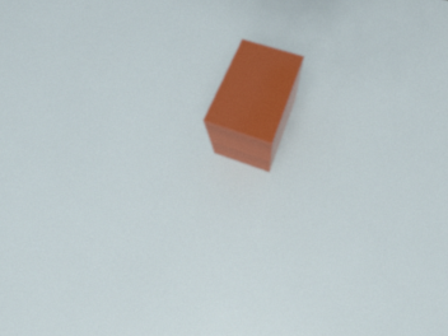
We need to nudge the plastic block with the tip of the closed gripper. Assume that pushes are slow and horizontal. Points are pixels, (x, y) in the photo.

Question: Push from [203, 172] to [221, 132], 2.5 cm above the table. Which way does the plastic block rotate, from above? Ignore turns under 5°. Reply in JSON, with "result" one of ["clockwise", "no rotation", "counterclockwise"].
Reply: {"result": "clockwise"}
